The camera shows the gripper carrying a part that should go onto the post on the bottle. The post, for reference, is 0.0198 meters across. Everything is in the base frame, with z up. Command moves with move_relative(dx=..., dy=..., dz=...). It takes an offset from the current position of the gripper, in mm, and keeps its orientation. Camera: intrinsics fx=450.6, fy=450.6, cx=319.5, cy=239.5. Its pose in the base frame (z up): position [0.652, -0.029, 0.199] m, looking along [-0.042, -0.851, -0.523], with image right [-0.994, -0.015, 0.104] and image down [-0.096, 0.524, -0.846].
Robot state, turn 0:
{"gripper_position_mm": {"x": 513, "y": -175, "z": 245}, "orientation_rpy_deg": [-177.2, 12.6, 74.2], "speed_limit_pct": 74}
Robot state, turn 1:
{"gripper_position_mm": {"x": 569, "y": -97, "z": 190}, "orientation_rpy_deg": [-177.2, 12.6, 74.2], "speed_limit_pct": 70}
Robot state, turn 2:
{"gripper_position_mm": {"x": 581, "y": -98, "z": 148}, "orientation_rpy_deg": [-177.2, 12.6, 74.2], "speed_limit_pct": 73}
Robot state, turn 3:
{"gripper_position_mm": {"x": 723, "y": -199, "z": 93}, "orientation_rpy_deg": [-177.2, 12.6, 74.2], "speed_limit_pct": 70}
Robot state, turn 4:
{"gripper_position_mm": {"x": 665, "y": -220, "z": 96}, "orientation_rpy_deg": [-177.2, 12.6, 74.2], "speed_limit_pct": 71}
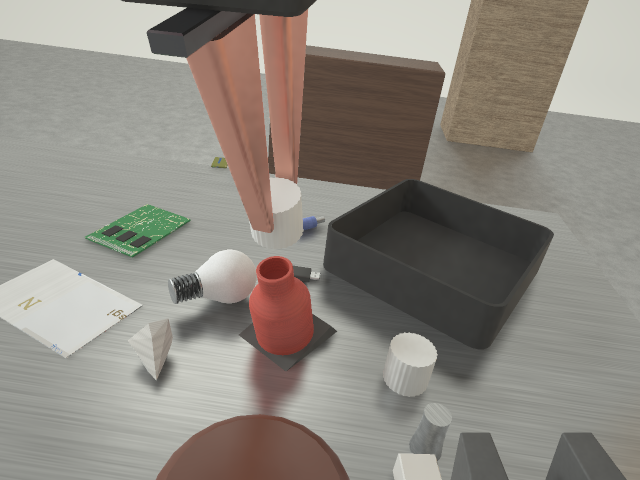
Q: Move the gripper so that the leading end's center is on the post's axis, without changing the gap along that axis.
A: move_relative(dx=4, dy=3, dz=-1)

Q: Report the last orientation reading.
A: [-177.2, 12.6, 74.2]

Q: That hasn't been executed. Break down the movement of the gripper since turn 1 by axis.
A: {"x": 96, "y": -123, "z": -94}

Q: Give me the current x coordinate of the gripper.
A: 665 mm

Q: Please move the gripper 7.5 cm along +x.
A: move_relative(dx=75, dy=0, dz=0)
